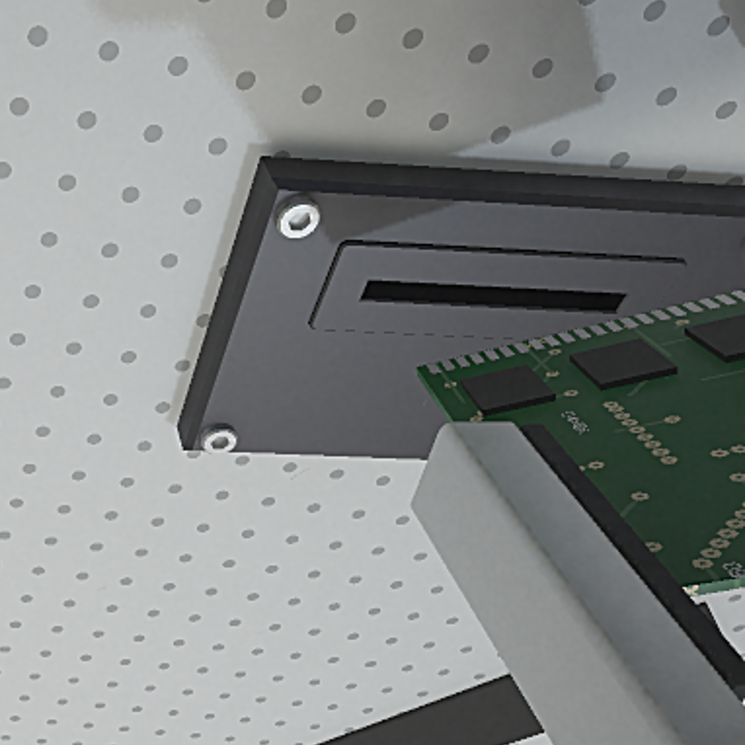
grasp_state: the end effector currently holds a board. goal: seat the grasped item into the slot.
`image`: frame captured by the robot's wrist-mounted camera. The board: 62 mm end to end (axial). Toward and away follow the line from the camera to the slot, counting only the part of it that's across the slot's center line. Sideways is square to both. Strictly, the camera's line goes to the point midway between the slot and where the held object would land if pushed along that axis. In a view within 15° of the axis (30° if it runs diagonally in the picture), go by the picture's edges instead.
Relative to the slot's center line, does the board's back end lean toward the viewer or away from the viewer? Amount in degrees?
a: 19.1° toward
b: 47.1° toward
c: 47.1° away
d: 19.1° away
a
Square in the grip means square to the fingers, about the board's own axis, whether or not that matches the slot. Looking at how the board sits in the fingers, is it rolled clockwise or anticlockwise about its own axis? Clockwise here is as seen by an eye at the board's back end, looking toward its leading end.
anticlockwise
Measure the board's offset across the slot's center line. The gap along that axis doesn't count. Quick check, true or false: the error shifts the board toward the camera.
True
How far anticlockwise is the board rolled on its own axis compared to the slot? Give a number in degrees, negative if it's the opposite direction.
24.6
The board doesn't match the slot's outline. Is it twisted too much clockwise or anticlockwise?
anticlockwise
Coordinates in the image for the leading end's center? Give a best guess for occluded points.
[576, 333]
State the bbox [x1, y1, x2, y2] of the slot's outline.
[361, 281, 628, 312]
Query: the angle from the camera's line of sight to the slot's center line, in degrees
44.7
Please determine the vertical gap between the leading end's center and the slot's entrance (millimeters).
24.7
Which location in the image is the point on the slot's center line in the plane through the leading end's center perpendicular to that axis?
[559, 390]
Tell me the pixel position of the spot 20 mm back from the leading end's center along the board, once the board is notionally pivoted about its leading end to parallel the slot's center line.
[646, 426]
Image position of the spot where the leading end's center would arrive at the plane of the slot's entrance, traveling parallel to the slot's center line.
[506, 241]
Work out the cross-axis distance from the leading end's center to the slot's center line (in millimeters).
11.3
